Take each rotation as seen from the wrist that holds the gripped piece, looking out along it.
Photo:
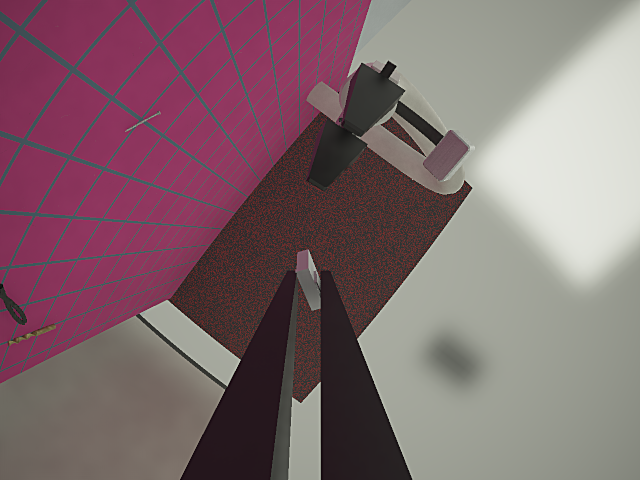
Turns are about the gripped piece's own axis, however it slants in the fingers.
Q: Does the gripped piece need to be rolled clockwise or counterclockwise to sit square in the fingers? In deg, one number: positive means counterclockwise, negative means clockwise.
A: -18
